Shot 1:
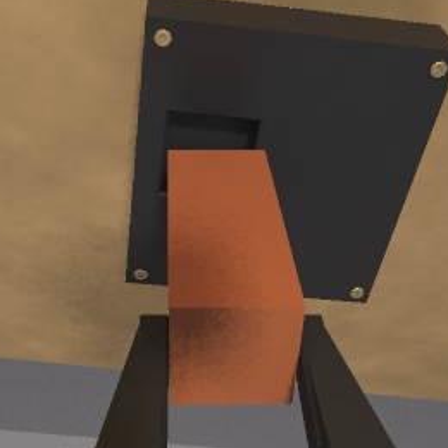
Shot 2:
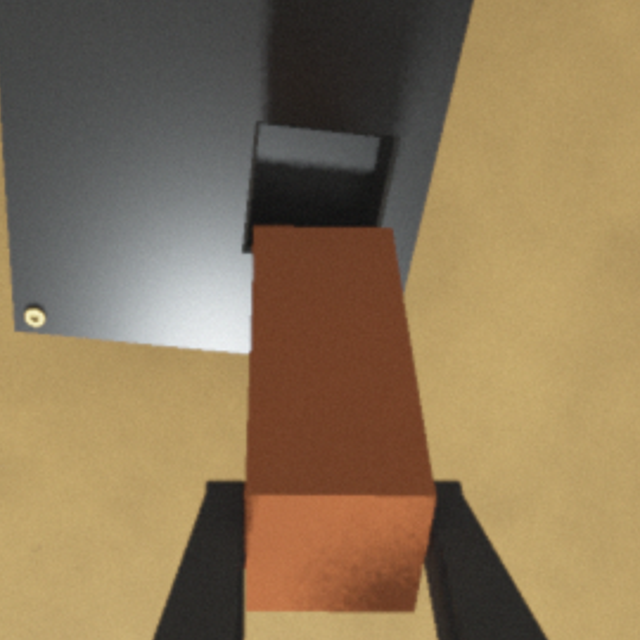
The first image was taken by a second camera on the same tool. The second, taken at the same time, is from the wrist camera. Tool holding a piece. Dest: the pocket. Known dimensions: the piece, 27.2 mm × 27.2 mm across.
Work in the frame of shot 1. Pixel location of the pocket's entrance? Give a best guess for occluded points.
(209, 159)

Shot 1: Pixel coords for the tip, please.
(215, 193)

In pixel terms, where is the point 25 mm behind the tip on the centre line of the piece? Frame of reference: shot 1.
(220, 237)

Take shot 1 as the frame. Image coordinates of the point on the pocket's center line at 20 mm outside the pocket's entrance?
(211, 191)

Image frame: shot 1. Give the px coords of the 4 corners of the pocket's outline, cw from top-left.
(169, 113), (261, 122), (245, 201), (160, 193)

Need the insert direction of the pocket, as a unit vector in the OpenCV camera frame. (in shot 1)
[0.00, -0.66, 0.75]

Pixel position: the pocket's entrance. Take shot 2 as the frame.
(317, 197)

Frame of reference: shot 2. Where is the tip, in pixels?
(320, 285)

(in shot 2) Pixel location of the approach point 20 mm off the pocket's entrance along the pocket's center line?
(322, 239)

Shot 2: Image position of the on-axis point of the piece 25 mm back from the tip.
(324, 361)

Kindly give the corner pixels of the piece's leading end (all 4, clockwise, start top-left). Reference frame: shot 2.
(253, 226), (392, 227), (380, 339), (254, 338)

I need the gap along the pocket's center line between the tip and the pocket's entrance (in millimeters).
29.8 mm

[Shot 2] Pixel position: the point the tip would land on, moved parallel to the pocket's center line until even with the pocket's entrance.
(314, 219)

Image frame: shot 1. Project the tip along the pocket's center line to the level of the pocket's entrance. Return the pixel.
(211, 144)

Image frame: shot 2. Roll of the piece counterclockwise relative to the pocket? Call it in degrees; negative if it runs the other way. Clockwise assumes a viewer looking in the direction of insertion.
+6.4

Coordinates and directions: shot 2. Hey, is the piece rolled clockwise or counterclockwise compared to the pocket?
counterclockwise

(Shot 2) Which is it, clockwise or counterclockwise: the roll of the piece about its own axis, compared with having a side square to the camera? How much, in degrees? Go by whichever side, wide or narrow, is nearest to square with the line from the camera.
clockwise, 5.1 degrees

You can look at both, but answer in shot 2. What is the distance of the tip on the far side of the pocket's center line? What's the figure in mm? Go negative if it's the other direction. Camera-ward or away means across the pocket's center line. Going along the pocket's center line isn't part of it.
+5.2

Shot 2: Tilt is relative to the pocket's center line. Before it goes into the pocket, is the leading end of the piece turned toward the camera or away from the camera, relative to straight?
toward

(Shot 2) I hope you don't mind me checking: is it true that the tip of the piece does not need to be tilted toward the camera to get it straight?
Yes

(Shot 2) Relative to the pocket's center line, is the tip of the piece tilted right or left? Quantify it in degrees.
right, 1.1 degrees
